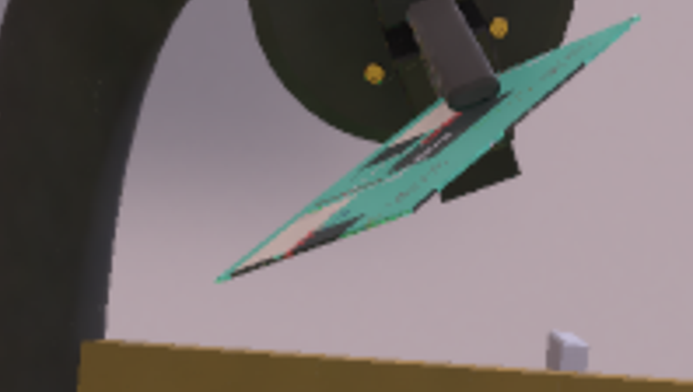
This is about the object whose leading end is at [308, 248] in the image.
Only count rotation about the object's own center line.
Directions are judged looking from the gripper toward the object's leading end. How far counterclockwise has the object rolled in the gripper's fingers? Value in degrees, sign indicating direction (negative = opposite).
-12
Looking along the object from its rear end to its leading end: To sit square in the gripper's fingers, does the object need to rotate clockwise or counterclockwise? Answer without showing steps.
Counterclockwise
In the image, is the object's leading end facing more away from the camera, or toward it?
Toward
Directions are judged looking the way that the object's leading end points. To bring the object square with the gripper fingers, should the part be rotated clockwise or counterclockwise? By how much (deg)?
12° counterclockwise
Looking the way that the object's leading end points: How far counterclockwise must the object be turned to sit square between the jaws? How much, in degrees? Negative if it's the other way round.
+12
